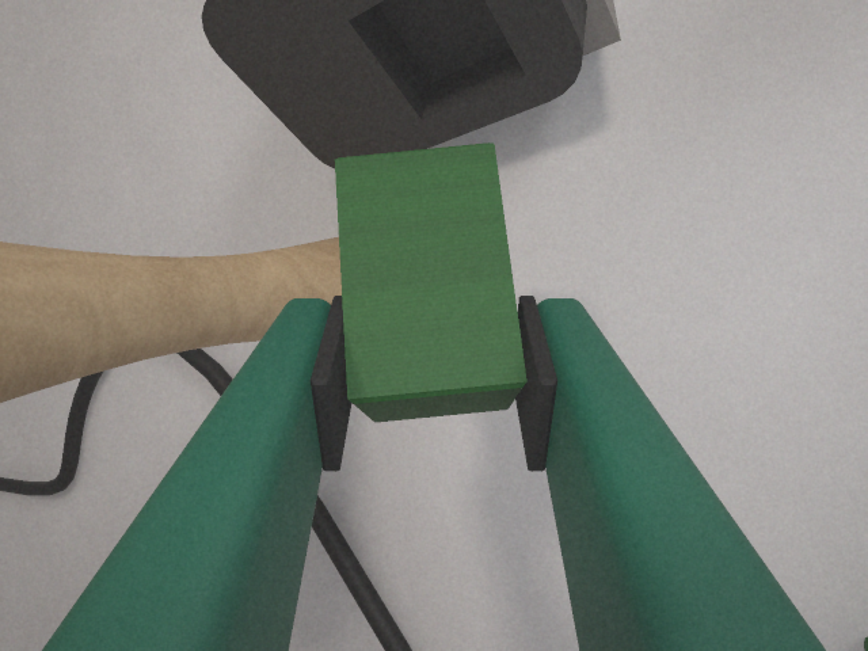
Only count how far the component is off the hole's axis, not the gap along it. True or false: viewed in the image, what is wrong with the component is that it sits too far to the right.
True

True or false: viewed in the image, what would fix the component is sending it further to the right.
False

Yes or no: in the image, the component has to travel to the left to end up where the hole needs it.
Yes

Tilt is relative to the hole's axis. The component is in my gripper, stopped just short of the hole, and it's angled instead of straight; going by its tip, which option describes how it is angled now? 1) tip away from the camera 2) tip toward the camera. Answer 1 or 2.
2

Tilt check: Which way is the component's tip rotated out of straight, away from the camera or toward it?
The tip is rotated 11.9° toward the camera.

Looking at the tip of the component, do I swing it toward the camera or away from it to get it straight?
Away

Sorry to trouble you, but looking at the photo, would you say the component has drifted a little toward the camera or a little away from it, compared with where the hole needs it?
away

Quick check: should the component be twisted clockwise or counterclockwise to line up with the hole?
counterclockwise

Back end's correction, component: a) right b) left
b
